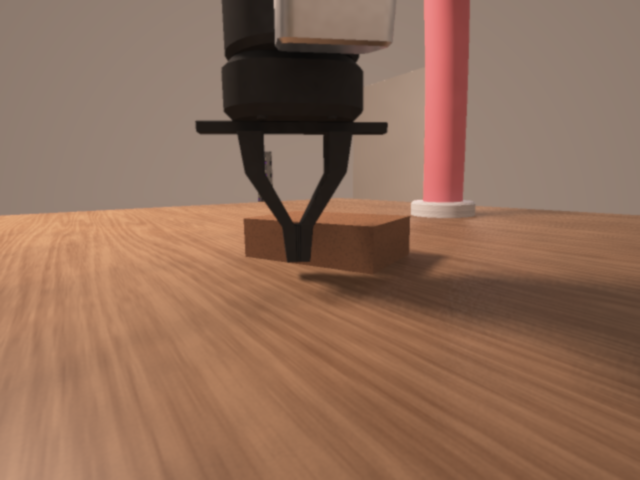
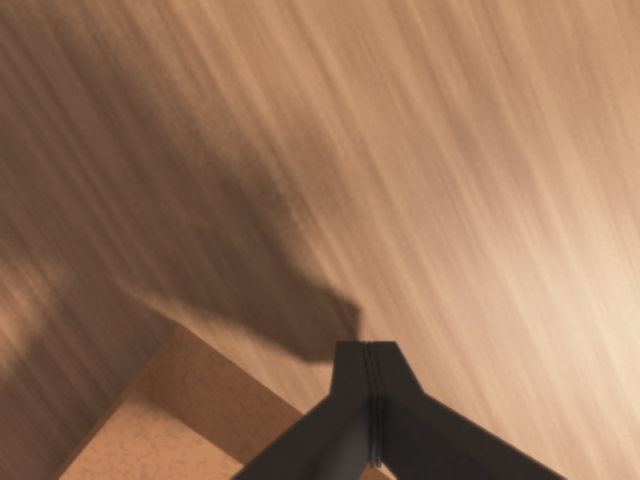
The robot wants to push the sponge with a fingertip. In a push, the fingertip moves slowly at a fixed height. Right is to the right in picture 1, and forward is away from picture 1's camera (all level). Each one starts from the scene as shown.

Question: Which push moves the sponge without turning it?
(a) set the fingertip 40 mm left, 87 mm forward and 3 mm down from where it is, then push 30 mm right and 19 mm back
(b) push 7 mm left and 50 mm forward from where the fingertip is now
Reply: (a)

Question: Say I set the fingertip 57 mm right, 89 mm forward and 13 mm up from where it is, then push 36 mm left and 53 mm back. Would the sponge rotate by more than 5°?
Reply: Yes

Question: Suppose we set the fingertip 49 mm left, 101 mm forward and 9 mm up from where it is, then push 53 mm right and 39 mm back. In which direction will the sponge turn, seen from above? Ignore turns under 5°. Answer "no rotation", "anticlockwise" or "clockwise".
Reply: no rotation
